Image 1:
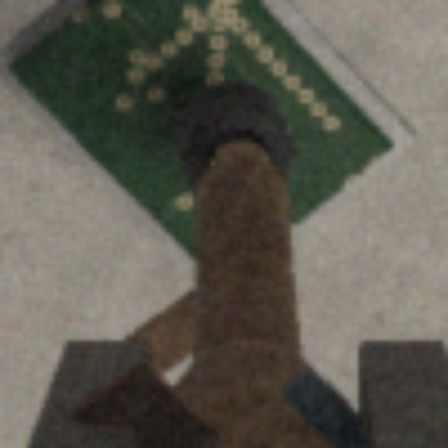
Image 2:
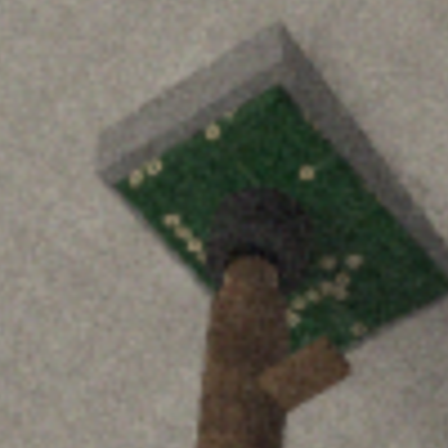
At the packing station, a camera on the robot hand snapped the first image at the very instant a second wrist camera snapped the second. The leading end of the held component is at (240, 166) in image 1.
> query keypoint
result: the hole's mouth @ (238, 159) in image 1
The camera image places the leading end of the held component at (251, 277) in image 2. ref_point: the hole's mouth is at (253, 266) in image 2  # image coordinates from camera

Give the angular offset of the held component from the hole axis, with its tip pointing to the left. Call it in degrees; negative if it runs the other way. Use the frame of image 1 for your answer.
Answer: -6

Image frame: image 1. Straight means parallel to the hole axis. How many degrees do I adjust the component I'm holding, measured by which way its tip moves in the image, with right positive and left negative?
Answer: -6°

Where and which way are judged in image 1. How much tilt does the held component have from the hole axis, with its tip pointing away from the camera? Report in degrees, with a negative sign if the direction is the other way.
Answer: -2

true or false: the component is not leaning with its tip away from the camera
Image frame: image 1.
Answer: true
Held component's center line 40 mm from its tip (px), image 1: (248, 381)
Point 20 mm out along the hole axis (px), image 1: (262, 242)
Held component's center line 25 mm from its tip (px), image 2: (242, 418)
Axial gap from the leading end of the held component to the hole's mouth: 2.0 mm
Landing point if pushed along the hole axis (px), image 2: (253, 267)
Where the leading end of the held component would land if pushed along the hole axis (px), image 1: (238, 158)

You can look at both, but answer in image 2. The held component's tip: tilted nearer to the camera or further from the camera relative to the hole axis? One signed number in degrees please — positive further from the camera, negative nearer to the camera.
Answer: 4

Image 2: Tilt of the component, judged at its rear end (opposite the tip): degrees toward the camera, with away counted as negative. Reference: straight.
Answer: 4°
